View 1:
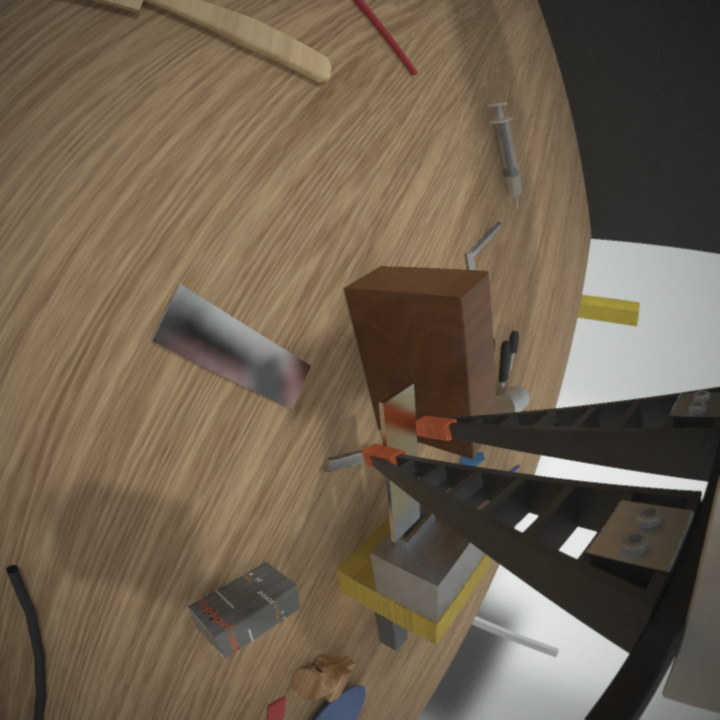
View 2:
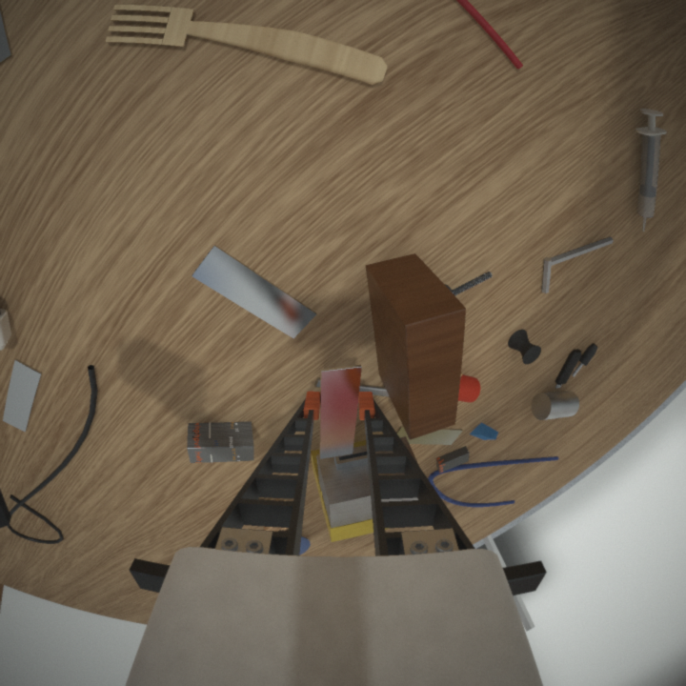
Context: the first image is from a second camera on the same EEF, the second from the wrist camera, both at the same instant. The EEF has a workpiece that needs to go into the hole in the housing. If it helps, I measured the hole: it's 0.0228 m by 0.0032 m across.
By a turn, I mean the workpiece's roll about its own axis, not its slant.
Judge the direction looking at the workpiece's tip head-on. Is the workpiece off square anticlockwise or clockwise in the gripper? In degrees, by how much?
Clockwise, 14 deg

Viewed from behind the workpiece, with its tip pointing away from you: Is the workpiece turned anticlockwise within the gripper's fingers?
Yes

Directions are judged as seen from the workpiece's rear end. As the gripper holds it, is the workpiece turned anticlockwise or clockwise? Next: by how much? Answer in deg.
Anticlockwise, 14 deg
